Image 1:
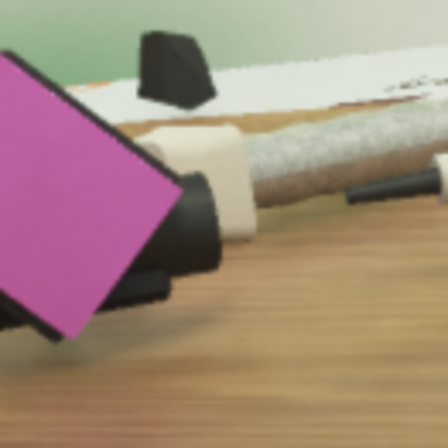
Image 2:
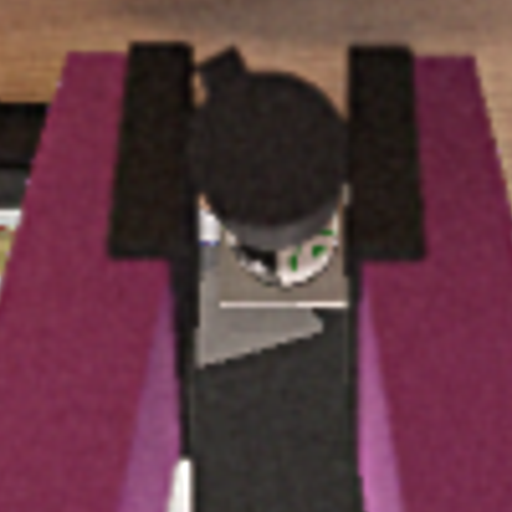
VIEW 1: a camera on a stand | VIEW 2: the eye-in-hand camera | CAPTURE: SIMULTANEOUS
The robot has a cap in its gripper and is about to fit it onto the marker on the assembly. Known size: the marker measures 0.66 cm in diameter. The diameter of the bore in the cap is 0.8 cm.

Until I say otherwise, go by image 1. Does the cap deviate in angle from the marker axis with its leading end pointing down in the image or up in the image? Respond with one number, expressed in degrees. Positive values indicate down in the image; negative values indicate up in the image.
0
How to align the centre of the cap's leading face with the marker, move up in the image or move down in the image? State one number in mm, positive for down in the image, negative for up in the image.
0
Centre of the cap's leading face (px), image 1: (209, 220)
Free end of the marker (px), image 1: (347, 196)
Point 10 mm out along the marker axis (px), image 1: (263, 211)
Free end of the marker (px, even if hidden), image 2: (276, 197)
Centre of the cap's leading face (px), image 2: (274, 183)
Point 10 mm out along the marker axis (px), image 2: (275, 189)
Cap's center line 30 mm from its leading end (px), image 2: (267, 149)
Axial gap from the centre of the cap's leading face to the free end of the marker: 16 mm
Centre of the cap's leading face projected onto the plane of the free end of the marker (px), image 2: (276, 197)
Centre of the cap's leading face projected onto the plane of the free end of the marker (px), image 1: (347, 196)
